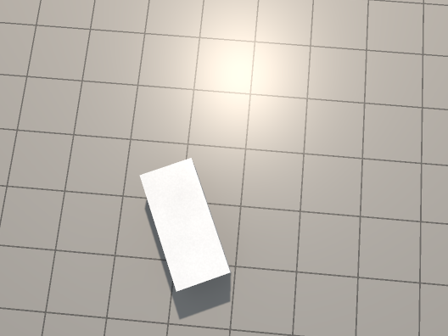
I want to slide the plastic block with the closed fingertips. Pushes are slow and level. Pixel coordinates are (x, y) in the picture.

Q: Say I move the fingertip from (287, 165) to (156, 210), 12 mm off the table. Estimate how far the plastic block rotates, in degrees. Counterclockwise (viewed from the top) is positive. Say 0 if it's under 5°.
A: 55
